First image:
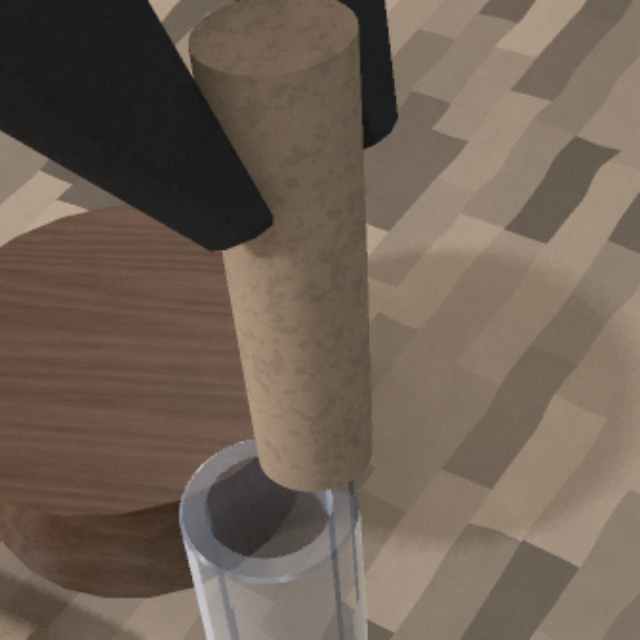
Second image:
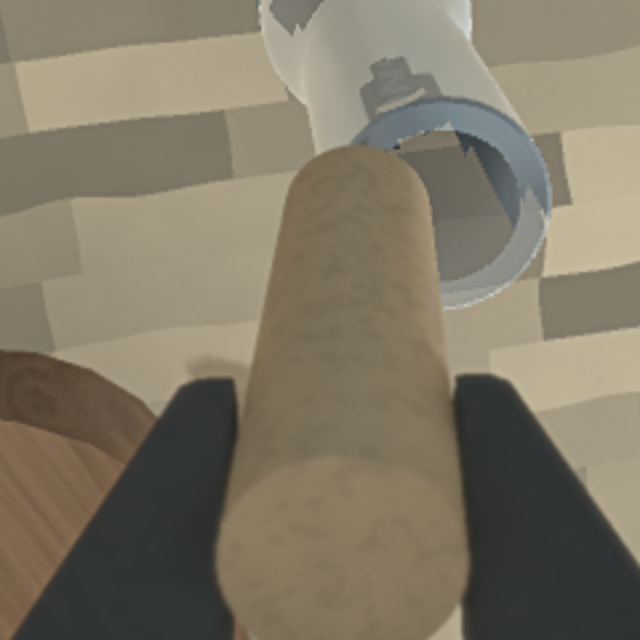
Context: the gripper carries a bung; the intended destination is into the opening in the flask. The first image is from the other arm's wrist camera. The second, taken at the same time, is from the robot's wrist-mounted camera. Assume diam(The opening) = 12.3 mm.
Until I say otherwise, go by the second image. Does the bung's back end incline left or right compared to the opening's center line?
Left
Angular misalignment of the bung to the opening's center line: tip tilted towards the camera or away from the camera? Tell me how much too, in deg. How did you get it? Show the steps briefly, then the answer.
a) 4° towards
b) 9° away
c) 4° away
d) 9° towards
Tip at (357,212)
30 mm back along its center line: (348,425)
If it were straight, that would be at (397,379)
The difference has a component of 30.6 px away from the camera
At about 15.81 px/mm, that's 30.6 / 15.81 = 1.9 mm
Its back end leans asin(1.9 / 30) = 4° that way, so its tip points towards the camera
Answer: a
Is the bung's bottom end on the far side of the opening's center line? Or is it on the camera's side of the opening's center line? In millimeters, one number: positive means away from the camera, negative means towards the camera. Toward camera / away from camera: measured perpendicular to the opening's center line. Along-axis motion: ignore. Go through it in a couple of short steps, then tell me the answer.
The second image: tip at (357,212), opening at (441,206)
The first image: tip at (315,450), opening at (268,505)
Let g be the gap along the axis, d the offset away from the second image's camera, and s the offset to the right in the second image
s ≈ -6.2 mm
In the second image it looks -1.9 mm out along the axis: 0.34 g + 0.94 d + 0.07 s = -1.9
In the first image it looks 4.5 mm out along the axis: 0.6 g + 0.41 d - 0.69 s = 4.5
Solving: g = 1.9 mm, d = -2.2 mm
Answer: -2.2
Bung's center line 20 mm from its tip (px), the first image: (298,283)
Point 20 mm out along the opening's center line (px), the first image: (247,364)
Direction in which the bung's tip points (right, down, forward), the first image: [0.12, 0.72, 0.68]
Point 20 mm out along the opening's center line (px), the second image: (480,304)
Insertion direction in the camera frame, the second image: [-0.09, -0.26, 0.96]
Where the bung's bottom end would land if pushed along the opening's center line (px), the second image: (355,204)
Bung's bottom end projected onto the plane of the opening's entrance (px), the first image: (316,463)
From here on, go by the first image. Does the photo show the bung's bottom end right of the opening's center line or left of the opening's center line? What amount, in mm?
5.1 mm right
